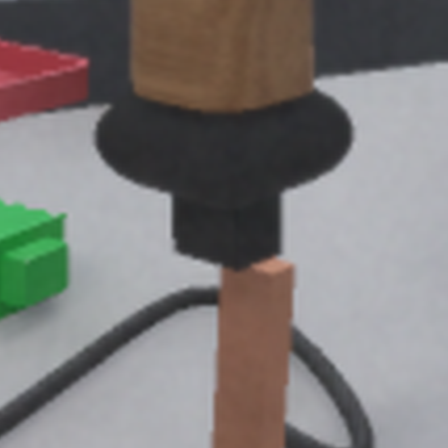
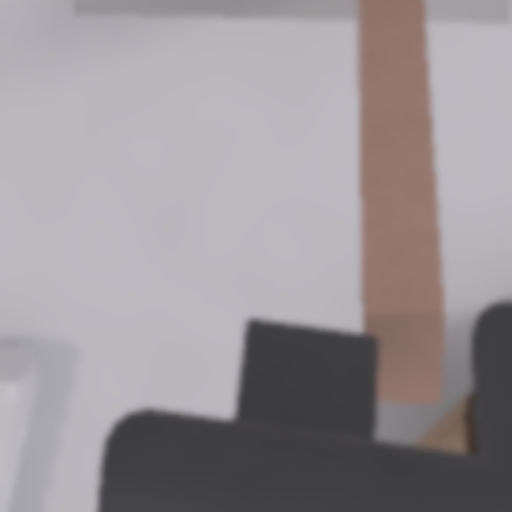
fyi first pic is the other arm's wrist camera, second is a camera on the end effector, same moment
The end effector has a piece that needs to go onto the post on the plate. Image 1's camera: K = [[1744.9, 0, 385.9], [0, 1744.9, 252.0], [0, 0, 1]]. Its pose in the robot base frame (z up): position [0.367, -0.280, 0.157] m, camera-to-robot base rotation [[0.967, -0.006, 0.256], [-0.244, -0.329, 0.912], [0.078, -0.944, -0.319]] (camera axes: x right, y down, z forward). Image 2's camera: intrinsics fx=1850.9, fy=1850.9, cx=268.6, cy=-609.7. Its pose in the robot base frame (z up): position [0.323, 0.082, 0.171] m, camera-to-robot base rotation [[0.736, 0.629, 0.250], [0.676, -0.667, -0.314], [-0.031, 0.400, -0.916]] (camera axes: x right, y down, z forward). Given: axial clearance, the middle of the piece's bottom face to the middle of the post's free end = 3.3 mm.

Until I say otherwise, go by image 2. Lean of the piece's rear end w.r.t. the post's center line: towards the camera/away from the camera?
towards

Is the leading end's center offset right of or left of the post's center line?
left

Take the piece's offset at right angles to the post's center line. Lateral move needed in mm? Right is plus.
8.3 mm

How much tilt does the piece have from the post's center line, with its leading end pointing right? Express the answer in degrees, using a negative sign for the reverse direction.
3
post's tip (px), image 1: (258, 261)
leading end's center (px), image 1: (227, 253)
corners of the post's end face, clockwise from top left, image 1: (221, 258), (245, 249), (295, 264), (271, 273)
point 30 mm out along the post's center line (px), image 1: (268, 84)
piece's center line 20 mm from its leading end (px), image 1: (224, 133)
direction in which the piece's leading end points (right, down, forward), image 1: [-0.01, 0.94, 0.34]
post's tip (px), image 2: (403, 359)
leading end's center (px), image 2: (303, 390)
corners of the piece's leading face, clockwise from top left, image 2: (246, 313), (380, 332), (359, 465), (230, 446)
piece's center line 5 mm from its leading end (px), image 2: (299, 444)
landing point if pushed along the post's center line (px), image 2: (304, 355)
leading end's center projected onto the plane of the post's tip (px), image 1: (226, 273)
